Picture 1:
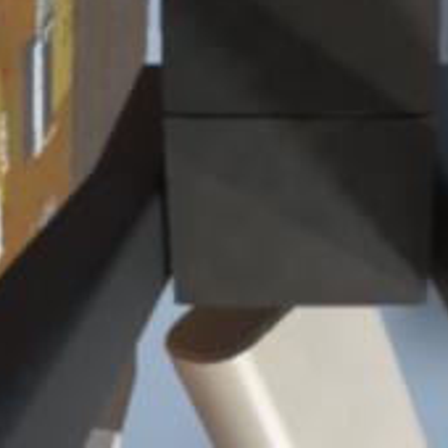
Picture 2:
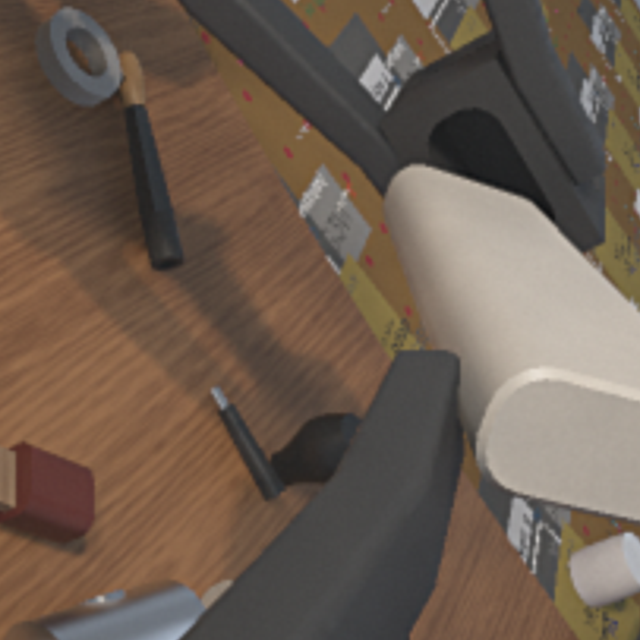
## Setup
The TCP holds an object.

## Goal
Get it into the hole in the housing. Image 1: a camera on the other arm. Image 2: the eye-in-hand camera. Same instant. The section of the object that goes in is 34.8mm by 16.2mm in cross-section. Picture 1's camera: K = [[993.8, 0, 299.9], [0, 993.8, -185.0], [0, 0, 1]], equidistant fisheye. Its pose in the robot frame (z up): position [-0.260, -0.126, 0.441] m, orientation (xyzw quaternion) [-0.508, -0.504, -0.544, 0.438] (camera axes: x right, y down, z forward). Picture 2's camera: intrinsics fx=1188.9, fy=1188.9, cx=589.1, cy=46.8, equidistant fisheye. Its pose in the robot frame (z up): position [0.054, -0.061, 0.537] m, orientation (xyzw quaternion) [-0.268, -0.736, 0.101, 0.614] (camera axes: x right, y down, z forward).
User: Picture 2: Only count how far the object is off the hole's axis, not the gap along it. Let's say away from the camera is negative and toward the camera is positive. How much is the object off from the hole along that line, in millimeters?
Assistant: -4.4 mm

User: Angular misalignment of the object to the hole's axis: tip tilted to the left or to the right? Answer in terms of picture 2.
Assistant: Left

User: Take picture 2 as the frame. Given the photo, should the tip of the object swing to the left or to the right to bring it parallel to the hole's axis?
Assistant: Right

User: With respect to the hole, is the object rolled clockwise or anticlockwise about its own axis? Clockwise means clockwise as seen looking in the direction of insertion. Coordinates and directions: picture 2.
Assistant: Anticlockwise

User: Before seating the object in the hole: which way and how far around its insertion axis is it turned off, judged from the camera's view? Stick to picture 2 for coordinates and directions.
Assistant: counterclockwise 39°

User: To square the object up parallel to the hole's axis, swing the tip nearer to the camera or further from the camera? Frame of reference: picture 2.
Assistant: Nearer

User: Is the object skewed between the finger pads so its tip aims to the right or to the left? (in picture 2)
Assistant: Left

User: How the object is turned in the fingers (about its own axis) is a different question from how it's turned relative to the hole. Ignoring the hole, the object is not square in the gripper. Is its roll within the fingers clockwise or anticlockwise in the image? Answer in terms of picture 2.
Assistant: Clockwise

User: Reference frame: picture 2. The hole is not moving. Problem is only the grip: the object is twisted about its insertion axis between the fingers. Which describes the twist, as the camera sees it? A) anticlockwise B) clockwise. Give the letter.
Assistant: B

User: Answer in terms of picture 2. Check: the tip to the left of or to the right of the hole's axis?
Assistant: Left

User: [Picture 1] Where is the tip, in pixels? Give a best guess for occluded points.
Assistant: (259, 285)

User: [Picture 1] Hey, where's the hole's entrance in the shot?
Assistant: (300, 212)

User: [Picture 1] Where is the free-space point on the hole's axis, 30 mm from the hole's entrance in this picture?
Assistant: (300, 373)

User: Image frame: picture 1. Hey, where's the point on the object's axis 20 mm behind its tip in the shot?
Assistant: (299, 382)

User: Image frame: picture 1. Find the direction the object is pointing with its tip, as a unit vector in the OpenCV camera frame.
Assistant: [-0.30, -0.95, -0.11]

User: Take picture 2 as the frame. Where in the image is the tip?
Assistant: (462, 216)

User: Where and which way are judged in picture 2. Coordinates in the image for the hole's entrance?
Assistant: (492, 184)

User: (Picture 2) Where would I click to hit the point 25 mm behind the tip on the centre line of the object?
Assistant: (480, 244)

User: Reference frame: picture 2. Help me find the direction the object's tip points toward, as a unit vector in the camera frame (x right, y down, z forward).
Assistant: [-0.25, -0.08, 0.97]

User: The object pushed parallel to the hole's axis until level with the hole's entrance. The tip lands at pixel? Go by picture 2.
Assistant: (469, 196)

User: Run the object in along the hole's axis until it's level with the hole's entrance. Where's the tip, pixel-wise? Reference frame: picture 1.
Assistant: (258, 211)

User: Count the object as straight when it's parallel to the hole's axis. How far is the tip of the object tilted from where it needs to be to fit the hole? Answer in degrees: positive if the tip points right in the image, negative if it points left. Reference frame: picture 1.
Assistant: -17°

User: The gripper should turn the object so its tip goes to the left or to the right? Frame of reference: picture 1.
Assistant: So the tip goes to the right.
